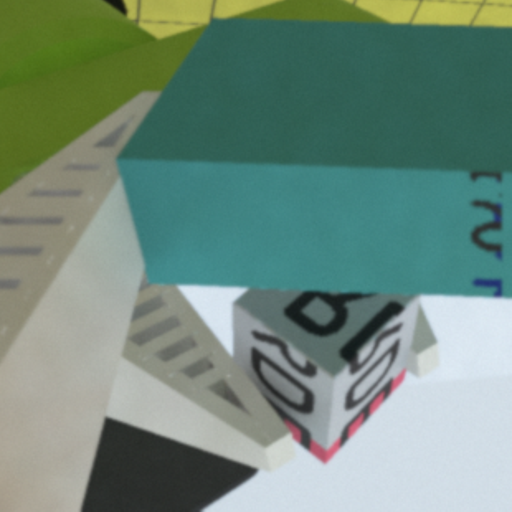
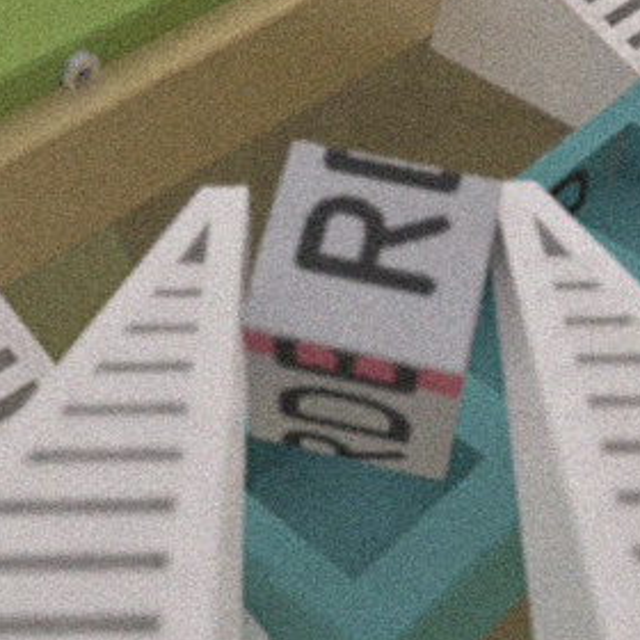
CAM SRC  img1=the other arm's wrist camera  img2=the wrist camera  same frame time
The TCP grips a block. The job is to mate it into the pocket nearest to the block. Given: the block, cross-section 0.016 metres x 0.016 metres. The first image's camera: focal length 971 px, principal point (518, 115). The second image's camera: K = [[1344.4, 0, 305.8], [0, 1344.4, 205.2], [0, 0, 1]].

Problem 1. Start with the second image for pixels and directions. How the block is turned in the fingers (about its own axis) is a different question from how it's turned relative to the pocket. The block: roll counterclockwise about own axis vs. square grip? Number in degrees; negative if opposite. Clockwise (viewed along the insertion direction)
-15
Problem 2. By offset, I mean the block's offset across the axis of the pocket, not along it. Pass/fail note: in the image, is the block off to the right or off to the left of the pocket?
Off to the right
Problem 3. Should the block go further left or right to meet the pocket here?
left
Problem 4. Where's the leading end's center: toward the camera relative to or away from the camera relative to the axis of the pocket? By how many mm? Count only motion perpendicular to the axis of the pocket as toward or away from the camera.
toward, 1 mm
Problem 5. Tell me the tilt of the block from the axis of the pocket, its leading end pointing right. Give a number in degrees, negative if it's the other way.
0
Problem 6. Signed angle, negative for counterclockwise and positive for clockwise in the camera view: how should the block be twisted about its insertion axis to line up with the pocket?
30°
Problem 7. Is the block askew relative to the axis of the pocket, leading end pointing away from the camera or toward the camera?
away
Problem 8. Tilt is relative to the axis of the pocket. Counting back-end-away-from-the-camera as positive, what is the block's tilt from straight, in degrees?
-14 degrees
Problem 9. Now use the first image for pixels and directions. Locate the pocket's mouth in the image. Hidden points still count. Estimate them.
(313, 213)
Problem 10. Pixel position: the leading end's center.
(329, 296)
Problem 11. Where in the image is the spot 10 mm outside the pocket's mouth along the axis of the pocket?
(322, 280)
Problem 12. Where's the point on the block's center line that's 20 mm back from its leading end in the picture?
(321, 385)
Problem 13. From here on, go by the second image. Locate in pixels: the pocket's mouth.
(348, 459)
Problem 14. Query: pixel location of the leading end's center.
(368, 371)
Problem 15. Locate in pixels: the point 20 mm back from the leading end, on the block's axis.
(374, 253)
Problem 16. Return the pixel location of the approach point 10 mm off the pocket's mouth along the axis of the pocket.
(350, 391)
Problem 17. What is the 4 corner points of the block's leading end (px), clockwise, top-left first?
(299, 270), (479, 309), (443, 481), (251, 436)
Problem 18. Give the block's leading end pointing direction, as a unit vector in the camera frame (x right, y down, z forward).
[0.02, 0.53, 0.85]
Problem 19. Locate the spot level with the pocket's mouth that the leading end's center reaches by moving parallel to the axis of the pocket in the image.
(363, 471)
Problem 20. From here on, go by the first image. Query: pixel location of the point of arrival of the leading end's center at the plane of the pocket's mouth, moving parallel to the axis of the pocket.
(316, 202)
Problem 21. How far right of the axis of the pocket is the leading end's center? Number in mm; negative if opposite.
1
